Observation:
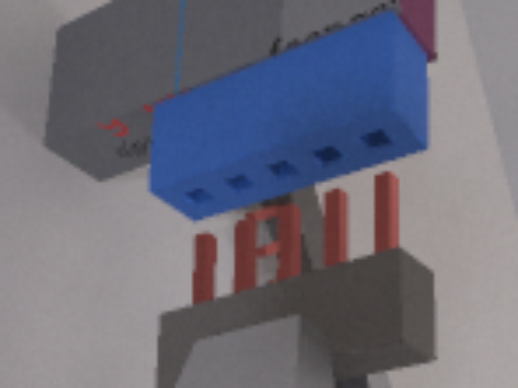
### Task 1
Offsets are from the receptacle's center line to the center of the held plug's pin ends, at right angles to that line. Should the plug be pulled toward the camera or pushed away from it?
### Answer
pushed
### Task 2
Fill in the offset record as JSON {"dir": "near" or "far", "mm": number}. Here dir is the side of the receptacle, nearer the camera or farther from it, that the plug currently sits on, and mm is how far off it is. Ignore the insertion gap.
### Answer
{"dir": "near", "mm": 5}
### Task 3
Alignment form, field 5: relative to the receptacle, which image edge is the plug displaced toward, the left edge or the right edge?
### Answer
Right edge
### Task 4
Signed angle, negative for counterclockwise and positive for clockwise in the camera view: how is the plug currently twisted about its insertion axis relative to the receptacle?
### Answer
-3°
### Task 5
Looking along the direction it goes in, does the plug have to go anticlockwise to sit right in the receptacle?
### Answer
No
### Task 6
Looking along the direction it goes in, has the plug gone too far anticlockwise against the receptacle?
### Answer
Yes
